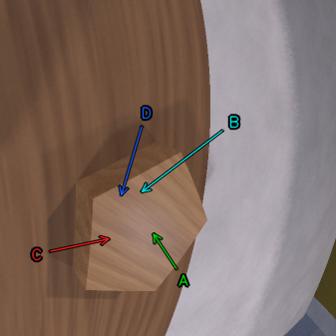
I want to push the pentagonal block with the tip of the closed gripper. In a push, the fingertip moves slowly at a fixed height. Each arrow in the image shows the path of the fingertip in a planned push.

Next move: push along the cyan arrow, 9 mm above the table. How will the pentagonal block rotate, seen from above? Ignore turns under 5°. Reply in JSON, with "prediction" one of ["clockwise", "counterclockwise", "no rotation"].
{"prediction": "counterclockwise"}
